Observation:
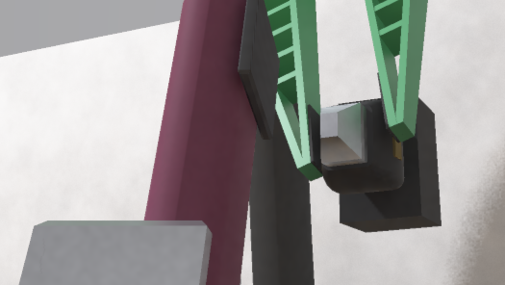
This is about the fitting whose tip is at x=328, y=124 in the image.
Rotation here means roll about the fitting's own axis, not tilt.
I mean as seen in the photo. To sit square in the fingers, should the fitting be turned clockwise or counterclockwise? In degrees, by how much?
16 degrees counterclockwise
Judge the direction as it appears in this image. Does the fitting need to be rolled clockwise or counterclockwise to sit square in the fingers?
Counterclockwise
